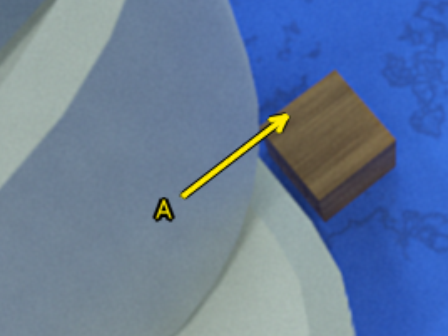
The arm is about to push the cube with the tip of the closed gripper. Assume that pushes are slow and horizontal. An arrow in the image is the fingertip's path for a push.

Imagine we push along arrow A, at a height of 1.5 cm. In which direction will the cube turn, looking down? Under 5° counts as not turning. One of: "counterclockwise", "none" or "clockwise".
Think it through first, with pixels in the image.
The push goes from [183, 195] to [285, 116].
In the image, it goes mostly right.
The center of mass is at [330, 147]. Projected to the push's height, it's at [328, 141].
The push's line passes above the center of mass.
Pushing right, above the center of mass, turns it clockwise.
Answer: clockwise
